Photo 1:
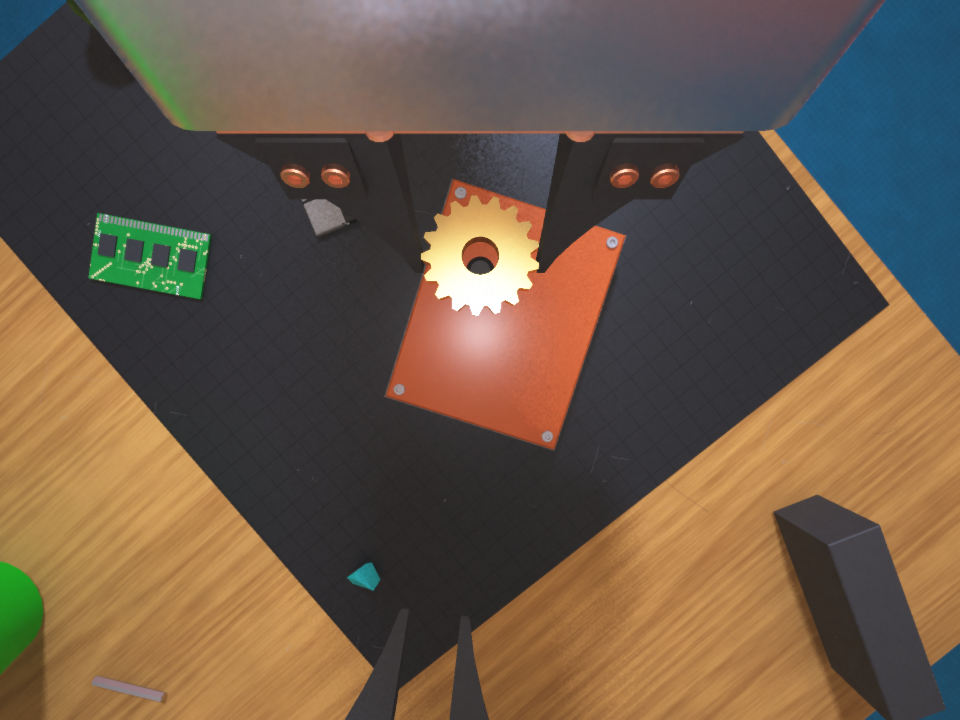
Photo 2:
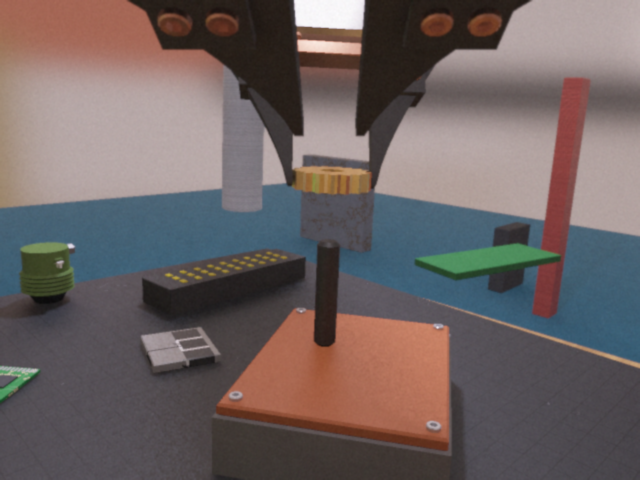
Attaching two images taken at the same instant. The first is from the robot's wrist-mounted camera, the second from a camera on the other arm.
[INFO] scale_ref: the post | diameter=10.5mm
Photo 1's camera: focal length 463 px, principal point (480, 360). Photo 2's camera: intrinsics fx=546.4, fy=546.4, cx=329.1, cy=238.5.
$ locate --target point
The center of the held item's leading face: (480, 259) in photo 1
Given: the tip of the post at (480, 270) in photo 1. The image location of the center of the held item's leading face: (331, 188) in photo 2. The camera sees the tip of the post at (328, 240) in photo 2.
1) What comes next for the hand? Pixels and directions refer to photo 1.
It's lined up and straight, so slide it straight on.
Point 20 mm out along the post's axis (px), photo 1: (480, 262)
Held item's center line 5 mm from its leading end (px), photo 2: (331, 177)
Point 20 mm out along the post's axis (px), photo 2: (330, 197)
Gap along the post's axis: 23.9 mm
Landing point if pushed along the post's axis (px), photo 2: (328, 240)
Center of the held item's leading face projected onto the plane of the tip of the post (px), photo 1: (480, 270)
